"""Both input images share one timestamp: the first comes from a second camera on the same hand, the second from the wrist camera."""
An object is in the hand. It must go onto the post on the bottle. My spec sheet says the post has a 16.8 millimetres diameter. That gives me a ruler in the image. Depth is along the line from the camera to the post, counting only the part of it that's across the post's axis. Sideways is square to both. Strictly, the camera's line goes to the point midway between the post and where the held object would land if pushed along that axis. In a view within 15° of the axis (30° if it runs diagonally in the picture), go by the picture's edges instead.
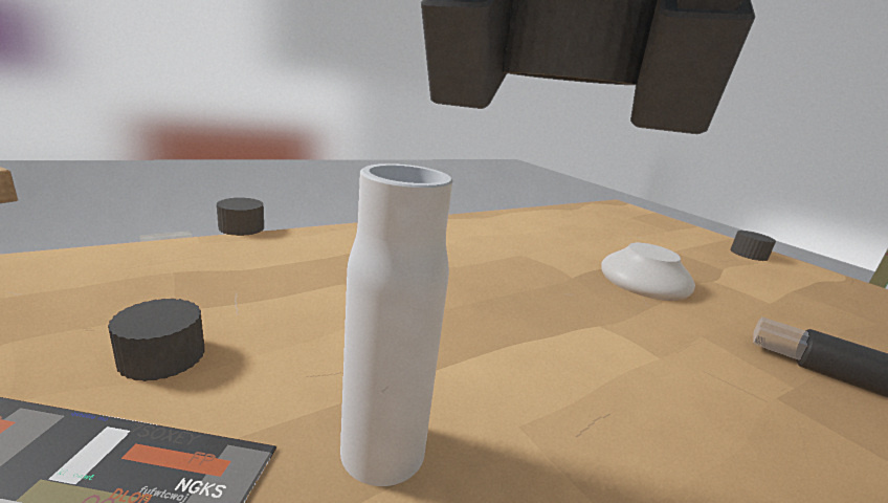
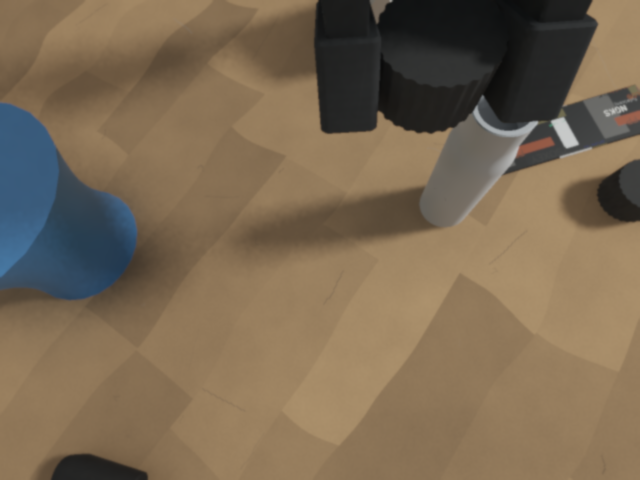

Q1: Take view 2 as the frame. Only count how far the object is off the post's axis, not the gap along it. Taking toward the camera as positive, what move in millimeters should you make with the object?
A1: -17.4 mm

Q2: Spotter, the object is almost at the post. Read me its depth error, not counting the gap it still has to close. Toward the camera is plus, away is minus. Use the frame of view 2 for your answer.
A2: +17.4 mm

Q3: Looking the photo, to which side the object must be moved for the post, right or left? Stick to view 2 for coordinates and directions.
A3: Right

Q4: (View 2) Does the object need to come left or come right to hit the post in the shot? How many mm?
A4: Right, 17.9 mm

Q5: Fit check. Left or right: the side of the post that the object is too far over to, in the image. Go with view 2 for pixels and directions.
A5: Left
